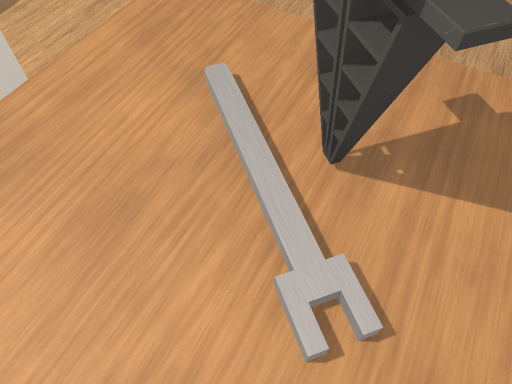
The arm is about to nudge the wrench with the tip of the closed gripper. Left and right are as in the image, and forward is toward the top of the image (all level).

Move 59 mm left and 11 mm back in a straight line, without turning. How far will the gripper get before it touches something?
About 30 mm
